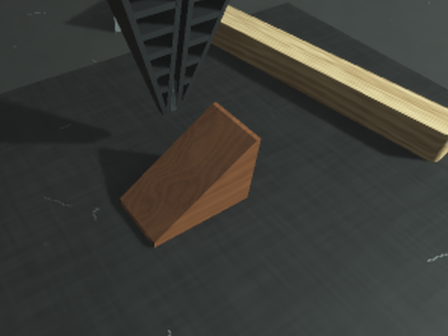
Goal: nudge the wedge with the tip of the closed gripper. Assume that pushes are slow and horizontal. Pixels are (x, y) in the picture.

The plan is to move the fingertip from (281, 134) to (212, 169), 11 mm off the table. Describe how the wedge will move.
It slides along with almost no turn.
